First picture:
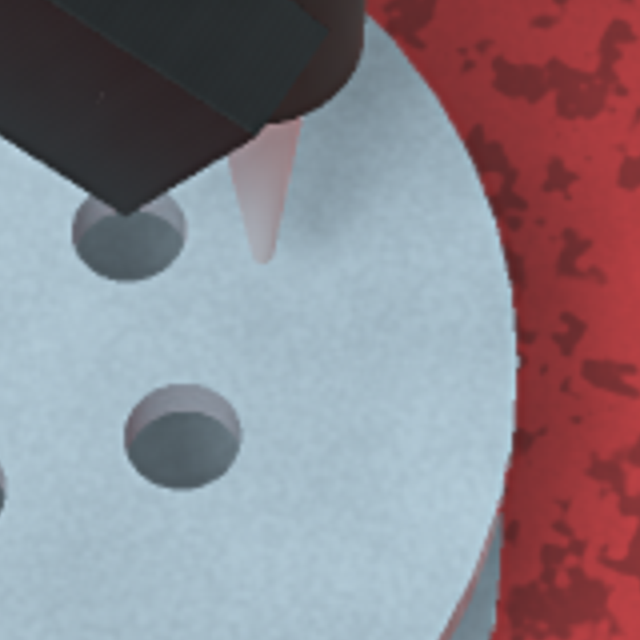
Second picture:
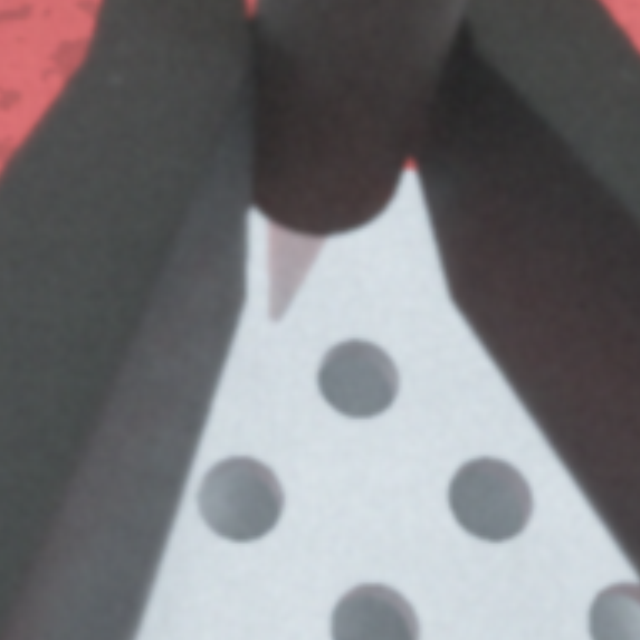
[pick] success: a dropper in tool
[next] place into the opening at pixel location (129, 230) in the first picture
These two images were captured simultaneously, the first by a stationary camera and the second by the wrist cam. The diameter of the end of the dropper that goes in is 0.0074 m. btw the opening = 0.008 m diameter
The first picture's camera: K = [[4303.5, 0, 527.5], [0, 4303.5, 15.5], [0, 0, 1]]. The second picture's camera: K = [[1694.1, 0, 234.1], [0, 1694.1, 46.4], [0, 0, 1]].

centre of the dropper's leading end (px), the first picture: (262, 254)
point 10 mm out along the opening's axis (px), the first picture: (123, 161)
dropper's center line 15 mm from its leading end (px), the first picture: (260, 144)
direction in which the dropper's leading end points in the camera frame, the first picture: [-0.04, 0.51, 0.86]
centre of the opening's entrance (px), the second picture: (240, 498)
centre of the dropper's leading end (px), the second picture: (276, 314)
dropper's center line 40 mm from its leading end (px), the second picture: (336, 82)
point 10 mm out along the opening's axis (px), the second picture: (250, 462)
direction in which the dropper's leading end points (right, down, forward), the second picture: [-0.08, 0.53, 0.84]
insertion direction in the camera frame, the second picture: [-0.08, 0.53, 0.84]
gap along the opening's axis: 12.6 mm
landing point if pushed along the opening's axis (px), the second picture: (262, 368)
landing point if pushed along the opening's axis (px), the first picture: (264, 339)
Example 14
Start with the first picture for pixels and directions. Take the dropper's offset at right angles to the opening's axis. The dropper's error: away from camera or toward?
Toward the camera.
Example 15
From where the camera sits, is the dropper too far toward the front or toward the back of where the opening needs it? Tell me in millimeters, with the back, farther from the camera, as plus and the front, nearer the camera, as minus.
-9.0 mm
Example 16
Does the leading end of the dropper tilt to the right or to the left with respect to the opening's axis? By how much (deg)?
0 deg
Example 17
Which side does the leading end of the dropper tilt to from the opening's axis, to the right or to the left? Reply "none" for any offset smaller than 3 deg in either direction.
none
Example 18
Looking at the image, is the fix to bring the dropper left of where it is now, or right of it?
The fix is to bring it left.
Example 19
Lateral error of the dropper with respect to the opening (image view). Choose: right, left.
Right
